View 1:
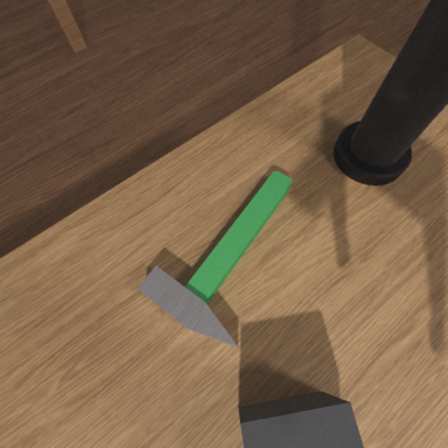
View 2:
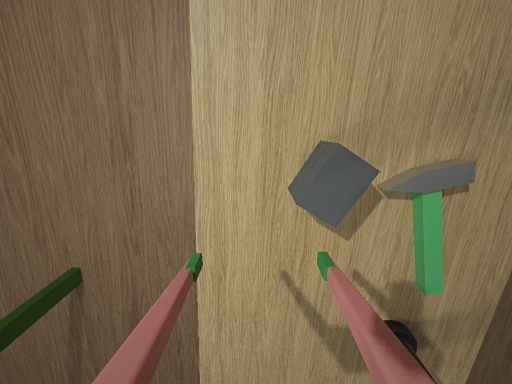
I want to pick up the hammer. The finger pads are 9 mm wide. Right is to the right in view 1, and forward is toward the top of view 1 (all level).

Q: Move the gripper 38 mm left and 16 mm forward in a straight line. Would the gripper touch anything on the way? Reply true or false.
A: false
